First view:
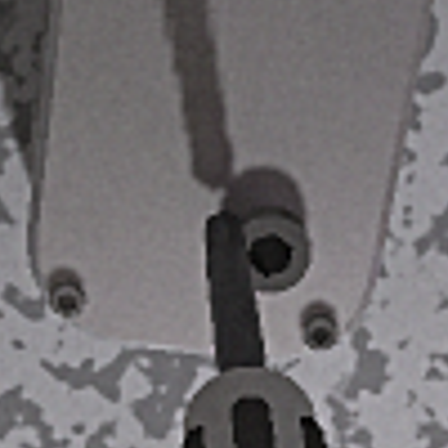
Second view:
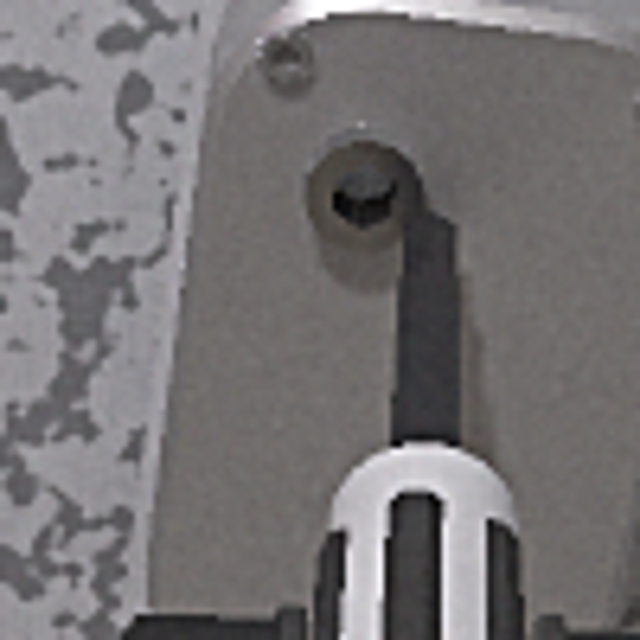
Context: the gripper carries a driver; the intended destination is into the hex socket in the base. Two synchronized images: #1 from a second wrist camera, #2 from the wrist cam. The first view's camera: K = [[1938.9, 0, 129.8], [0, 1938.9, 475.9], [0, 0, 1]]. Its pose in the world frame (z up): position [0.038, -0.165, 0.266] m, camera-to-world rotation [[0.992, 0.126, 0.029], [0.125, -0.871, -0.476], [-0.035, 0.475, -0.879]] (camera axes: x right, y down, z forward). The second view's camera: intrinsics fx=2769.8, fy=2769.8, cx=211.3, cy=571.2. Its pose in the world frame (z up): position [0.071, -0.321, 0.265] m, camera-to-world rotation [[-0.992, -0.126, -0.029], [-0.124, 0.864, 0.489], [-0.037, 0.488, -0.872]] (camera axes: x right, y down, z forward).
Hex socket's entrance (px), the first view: (269, 255)
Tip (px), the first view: (223, 228)
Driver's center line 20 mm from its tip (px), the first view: (233, 301)
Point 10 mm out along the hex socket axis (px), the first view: (272, 291)
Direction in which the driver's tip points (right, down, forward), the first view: [-0.01, -0.48, 0.88]
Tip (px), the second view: (431, 238)
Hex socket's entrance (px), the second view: (364, 197)
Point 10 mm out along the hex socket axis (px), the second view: (365, 248)
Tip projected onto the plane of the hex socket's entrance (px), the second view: (430, 237)
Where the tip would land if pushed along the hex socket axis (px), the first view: (223, 228)

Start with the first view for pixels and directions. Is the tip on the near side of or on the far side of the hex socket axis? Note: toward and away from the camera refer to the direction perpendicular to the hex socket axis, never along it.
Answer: Near side

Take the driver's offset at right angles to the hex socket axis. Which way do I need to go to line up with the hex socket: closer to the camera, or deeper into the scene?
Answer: Deeper into the scene.

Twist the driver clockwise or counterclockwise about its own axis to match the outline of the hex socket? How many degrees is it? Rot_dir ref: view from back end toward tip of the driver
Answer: 6° clockwise

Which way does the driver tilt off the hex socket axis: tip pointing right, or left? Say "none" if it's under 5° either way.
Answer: none

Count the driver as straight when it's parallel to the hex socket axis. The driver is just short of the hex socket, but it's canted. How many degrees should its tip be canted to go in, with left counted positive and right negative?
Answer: -2°

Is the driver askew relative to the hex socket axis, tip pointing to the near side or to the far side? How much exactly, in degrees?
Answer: 0°
